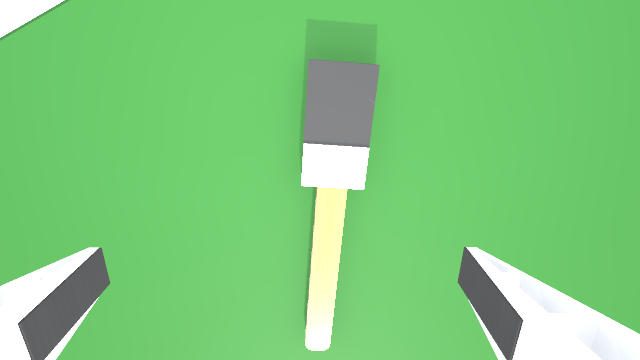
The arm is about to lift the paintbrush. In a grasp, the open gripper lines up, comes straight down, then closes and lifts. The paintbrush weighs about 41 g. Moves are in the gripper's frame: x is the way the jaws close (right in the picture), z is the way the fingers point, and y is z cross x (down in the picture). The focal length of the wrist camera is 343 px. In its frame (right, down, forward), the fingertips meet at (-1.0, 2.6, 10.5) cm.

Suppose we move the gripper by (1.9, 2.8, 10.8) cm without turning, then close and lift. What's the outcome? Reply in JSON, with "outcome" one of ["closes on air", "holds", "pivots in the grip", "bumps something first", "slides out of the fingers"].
{"outcome": "holds"}
